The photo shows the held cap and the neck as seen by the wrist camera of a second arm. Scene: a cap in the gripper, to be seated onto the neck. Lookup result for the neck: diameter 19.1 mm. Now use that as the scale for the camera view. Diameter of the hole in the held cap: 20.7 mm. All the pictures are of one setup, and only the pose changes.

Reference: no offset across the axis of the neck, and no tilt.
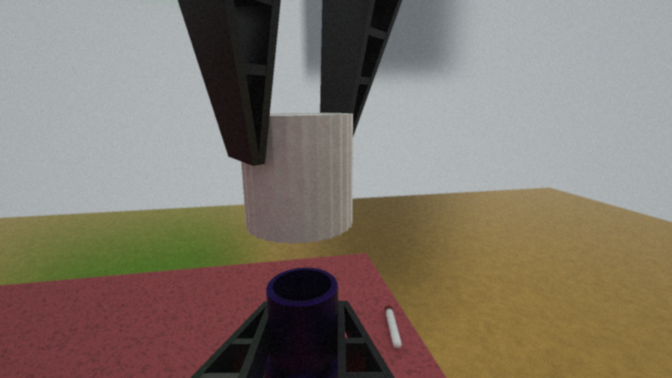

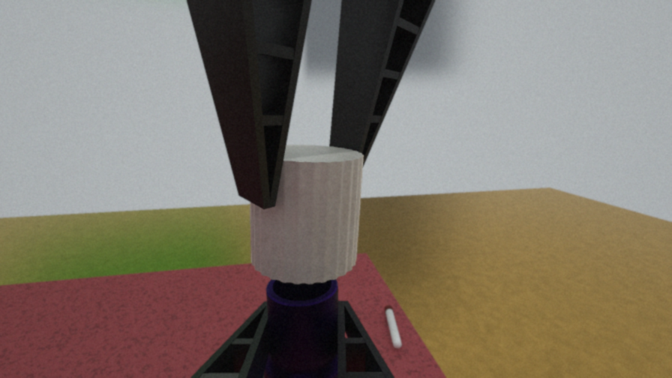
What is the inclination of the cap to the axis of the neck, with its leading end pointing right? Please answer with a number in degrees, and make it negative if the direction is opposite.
-3

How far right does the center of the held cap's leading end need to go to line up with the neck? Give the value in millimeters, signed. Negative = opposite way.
-0.8

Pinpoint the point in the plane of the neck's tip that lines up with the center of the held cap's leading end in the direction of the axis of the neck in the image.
[305, 287]

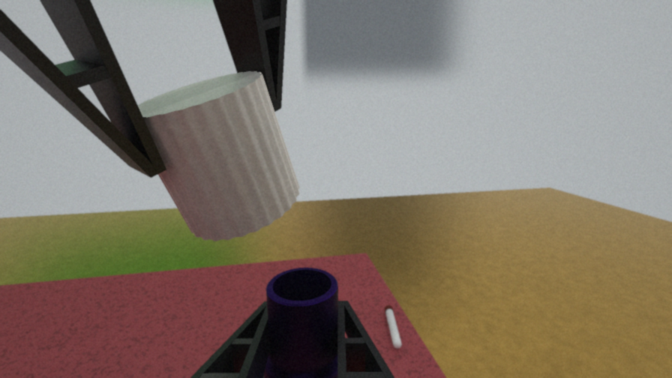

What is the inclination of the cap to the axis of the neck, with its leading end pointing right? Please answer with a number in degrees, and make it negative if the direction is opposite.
15

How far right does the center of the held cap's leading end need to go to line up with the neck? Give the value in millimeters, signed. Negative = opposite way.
12.9

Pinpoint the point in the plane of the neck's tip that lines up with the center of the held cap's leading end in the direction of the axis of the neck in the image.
[252, 292]

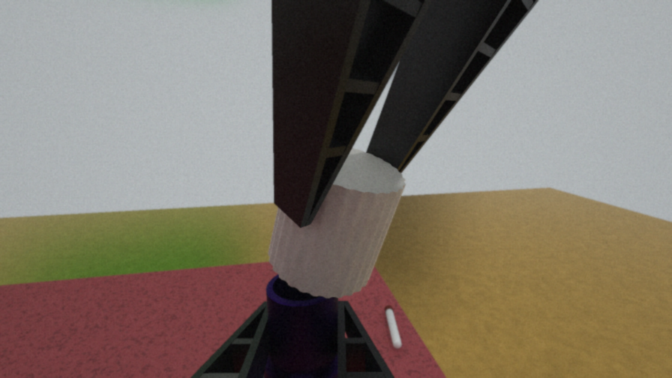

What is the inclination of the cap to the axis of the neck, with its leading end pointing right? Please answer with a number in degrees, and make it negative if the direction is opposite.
-14

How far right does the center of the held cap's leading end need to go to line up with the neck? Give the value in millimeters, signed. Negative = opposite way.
-4.9

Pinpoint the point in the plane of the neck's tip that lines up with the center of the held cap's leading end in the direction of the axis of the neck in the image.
[320, 287]

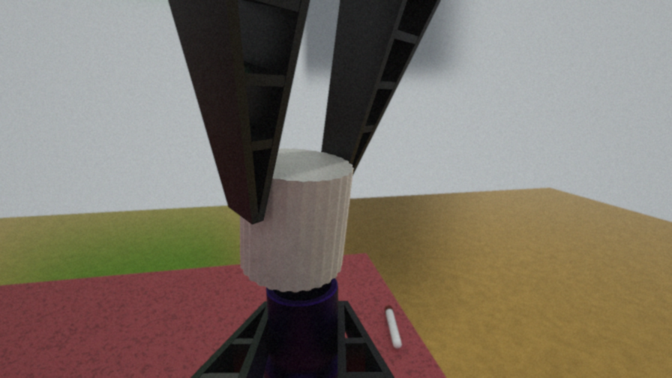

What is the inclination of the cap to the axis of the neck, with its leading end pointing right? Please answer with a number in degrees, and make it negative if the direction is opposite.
-5

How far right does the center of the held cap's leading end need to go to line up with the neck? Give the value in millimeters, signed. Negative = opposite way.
2.4

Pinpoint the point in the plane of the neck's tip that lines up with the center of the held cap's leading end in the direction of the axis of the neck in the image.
[293, 281]

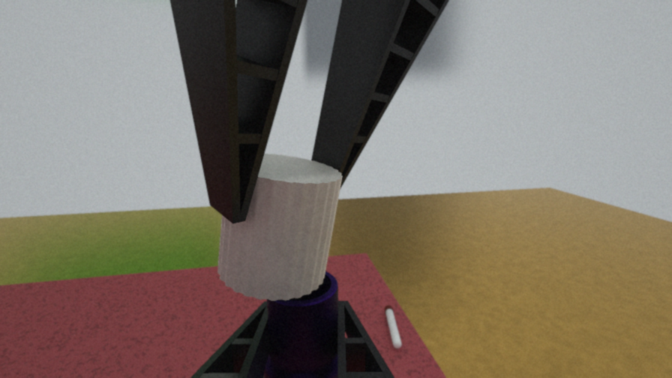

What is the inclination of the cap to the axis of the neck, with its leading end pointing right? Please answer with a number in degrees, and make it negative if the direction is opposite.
-10

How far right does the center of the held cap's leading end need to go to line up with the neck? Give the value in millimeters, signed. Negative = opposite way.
7.4

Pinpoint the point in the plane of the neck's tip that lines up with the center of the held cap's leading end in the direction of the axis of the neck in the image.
[274, 289]

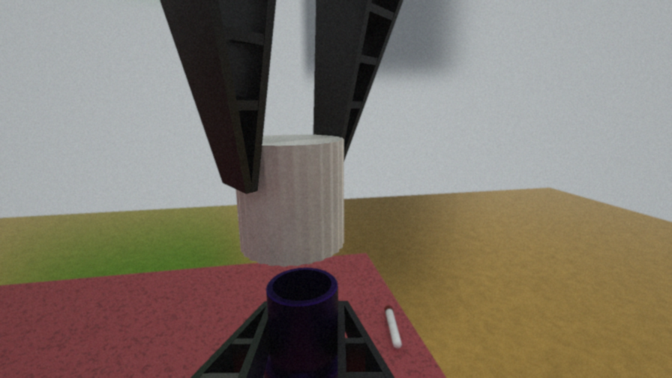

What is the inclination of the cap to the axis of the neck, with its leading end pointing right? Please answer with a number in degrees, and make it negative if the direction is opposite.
0

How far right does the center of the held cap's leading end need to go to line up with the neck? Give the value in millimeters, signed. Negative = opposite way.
2.0

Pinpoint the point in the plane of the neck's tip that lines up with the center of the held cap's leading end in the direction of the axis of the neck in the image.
[294, 281]

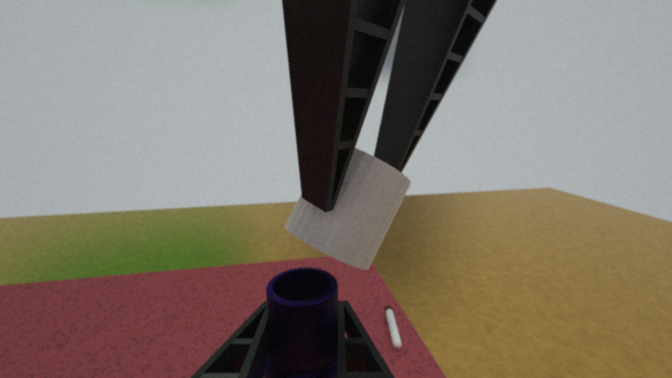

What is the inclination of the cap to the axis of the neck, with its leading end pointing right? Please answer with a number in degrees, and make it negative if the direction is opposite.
-29

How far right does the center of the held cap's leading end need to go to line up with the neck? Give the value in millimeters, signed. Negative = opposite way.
-6.9

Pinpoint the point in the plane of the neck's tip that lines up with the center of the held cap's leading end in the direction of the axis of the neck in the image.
[326, 269]
